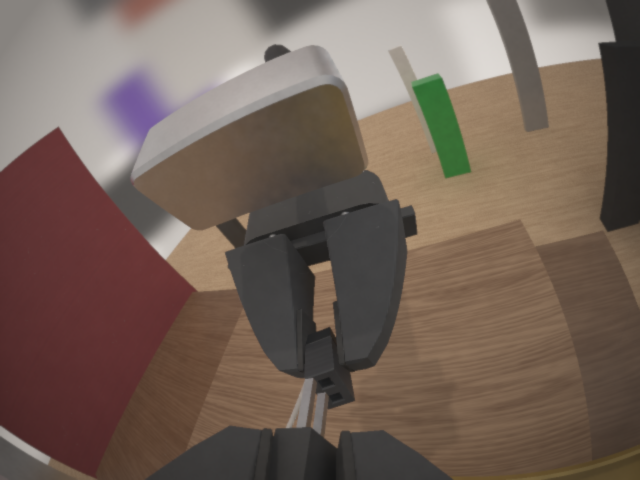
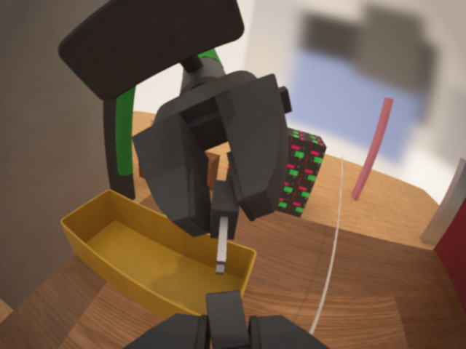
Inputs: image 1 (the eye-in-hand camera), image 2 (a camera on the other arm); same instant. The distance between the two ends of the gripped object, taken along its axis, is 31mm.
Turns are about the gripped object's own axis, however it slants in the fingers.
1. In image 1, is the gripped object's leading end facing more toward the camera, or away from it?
Away

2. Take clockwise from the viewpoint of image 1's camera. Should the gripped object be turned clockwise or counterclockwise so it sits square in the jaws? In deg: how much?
27° clockwise

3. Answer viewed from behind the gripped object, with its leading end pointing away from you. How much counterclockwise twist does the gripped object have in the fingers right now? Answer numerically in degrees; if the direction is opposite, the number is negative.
27

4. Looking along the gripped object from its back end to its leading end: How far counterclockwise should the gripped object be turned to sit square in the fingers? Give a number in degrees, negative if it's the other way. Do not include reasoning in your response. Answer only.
-27
